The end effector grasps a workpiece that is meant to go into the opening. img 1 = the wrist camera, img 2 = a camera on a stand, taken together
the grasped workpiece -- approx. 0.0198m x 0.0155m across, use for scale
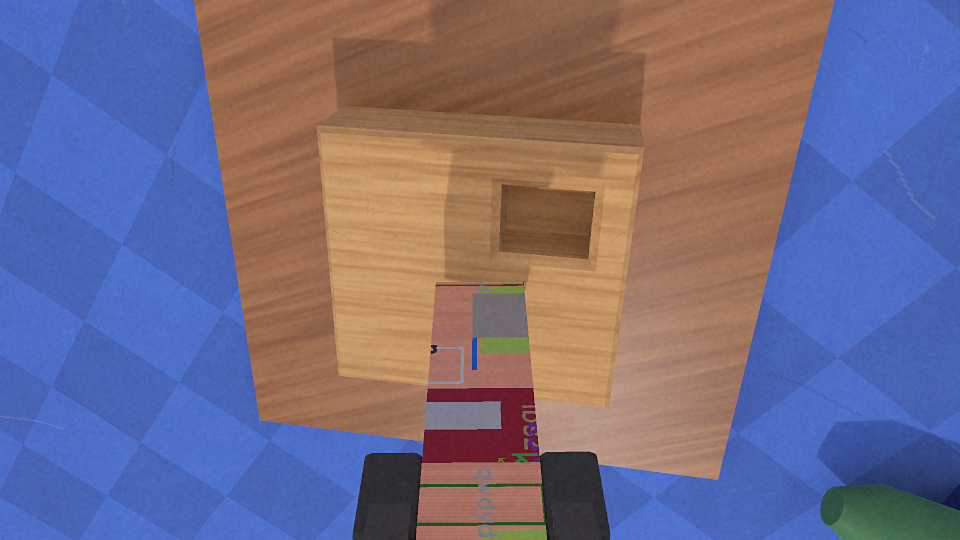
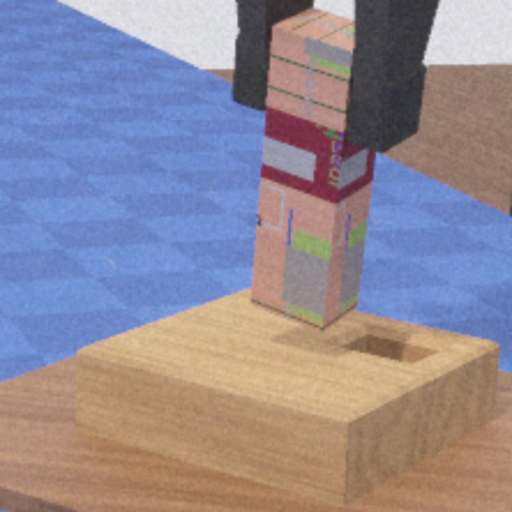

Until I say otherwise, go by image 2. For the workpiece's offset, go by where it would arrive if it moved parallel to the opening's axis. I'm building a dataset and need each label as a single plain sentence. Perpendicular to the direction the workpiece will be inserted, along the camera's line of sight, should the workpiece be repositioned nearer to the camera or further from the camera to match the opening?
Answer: It should be repositioned further from the camera.

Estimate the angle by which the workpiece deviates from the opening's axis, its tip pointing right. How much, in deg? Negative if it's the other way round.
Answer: -3.2

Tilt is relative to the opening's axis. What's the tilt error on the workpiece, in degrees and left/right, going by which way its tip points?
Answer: 3.2° left

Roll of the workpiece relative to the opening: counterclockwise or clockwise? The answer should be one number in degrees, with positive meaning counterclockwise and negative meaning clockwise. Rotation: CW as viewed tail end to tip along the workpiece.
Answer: 0.8

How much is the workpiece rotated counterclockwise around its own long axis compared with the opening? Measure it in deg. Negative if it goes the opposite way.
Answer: 0.8

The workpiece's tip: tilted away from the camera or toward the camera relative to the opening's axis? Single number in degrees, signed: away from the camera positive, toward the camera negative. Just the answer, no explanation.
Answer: 13.4

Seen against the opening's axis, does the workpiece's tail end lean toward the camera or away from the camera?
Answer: Toward
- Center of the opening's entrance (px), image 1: [544, 225]
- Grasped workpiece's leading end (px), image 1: [479, 307]
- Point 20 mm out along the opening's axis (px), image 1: [537, 263]
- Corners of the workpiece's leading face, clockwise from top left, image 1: [435, 281], [523, 281], [521, 332], [438, 333]
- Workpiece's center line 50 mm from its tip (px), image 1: [481, 493]
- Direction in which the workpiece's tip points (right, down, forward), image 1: [0.00, -0.60, 0.80]
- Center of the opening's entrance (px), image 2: [388, 343]
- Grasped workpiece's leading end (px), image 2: [303, 306]
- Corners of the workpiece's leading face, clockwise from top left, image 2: [250, 304], [286, 280], [357, 308], [321, 333]
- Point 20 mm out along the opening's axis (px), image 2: [393, 261]
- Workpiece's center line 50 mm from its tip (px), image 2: [324, 105]
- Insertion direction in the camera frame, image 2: [-0.04, 0.93, 0.36]
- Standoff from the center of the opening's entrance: 10 mm
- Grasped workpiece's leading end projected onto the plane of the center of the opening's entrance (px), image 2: [302, 349]
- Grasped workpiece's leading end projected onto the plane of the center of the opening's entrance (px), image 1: [486, 286]
